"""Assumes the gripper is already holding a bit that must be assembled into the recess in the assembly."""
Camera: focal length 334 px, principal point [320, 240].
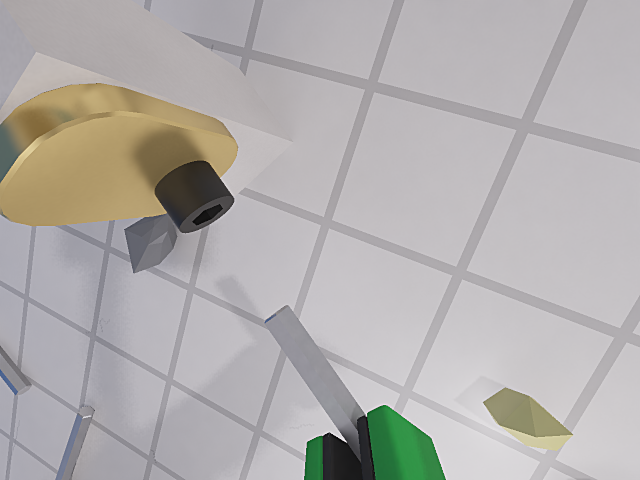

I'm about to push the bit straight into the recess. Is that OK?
Yes. It's lined up and straight, so guide it straight in.
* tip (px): [275, 312]
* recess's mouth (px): [208, 214]
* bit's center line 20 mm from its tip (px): [325, 383]
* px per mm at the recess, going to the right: 4.3
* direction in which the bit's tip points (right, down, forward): [-0.58, -0.81, 0.07]
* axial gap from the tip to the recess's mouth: 28.5 mm
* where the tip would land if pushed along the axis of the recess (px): [207, 215]
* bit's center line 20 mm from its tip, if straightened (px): [325, 383]
